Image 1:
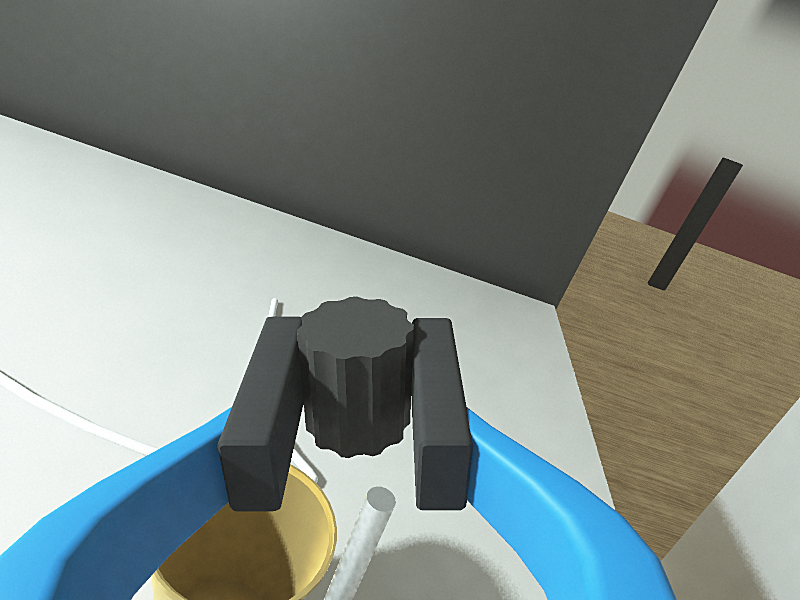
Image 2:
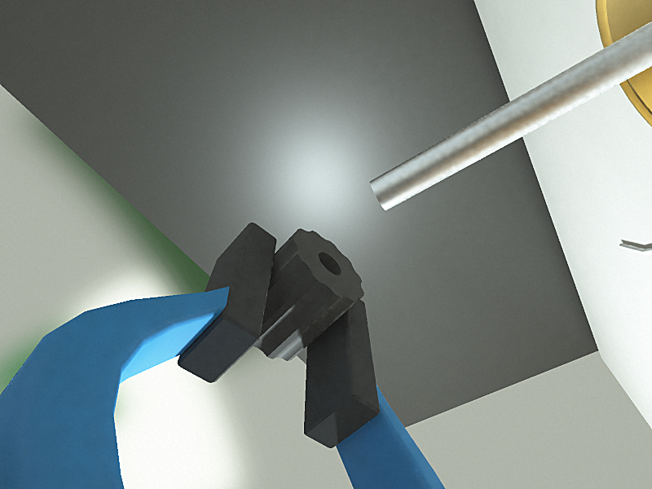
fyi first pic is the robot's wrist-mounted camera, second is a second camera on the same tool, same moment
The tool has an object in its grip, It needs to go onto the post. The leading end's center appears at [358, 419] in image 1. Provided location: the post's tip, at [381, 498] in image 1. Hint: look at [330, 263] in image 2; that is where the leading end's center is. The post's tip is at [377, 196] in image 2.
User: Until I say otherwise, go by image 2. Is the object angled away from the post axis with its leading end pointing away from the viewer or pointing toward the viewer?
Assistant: toward

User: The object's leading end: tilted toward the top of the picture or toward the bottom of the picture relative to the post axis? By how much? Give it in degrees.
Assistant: up, 15°

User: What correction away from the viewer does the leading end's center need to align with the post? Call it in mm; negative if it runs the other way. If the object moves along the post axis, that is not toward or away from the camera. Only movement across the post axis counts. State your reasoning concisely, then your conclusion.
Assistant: Image 2: leading end at [330, 263], post at [377, 196]
Image 1: leading end at [358, 419], post at [381, 498]
Let g be the gap along the axis, d the offset away from image 2's camera, and s the offset downward in image 2
s ≈ 7.6 mm
In image 2 it looks 16.3 mm out along the axis: 0.99 g - 0.12 d + 0.01 s = 16.3
In image 1 it looks -10.5 mm across the axis (right is positive): -0.7 d - 0.72 s = -10.5
Solving: g = 17.3 mm, d = 7.2 mm
So: -7.2
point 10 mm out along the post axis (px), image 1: [395, 466]
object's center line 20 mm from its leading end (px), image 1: [356, 336]
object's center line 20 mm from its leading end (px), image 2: [274, 317]
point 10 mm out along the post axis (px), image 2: [334, 220]
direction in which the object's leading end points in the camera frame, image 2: [0.67, -0.65, -0.36]
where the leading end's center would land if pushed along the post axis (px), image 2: [399, 226]
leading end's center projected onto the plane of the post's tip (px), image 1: [337, 478]

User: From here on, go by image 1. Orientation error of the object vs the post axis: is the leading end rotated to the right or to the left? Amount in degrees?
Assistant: right, 16°
